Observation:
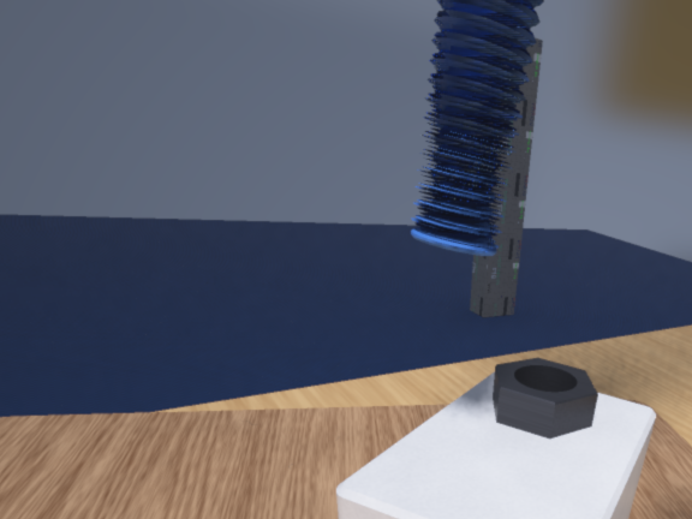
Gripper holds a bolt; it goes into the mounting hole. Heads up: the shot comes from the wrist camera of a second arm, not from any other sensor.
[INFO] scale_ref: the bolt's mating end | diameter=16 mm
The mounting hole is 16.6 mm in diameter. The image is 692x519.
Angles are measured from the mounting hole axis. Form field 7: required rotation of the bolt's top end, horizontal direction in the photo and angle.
Left, 5°

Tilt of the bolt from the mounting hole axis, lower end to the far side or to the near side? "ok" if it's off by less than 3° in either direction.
Near side

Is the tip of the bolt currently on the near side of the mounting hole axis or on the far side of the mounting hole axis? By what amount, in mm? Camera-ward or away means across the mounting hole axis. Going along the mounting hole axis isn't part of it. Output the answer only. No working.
24.7 mm to the near side
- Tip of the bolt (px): [454, 245]
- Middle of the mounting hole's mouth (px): [545, 377]
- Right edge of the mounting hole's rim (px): [577, 381]
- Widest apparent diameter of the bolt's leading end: 82 px
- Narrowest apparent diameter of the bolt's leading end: 10 px
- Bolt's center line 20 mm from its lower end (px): [472, 120]
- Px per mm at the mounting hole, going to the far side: 1.6

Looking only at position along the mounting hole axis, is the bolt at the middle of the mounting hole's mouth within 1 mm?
No
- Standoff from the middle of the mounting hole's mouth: 34.4 mm
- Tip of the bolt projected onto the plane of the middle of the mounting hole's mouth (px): [446, 413]
